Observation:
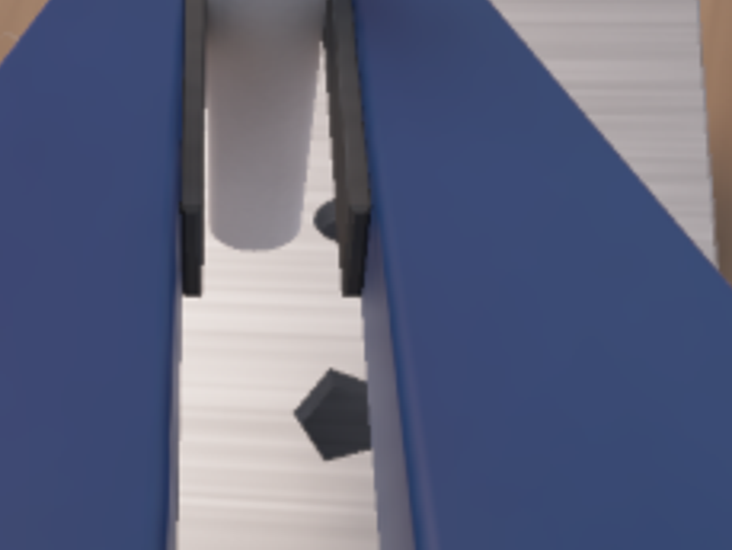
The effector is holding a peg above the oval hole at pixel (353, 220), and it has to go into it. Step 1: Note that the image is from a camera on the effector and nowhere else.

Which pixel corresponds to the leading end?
(254, 223)
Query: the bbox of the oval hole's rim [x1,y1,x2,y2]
[313, 195, 393, 245]
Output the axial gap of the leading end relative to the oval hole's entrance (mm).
27 mm
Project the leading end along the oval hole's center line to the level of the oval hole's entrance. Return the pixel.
(287, 333)
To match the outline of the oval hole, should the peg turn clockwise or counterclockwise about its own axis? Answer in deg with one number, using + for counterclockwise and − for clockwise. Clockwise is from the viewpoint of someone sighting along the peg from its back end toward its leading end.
-5
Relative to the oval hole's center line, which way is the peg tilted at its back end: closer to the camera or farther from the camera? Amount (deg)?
Closer, 1 degree
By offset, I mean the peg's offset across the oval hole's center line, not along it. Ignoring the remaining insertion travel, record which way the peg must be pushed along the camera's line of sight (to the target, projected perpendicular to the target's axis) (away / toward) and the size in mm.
Away, 11 mm
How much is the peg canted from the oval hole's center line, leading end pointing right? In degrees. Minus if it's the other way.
-8
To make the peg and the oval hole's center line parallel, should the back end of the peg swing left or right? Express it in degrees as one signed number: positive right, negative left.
-8
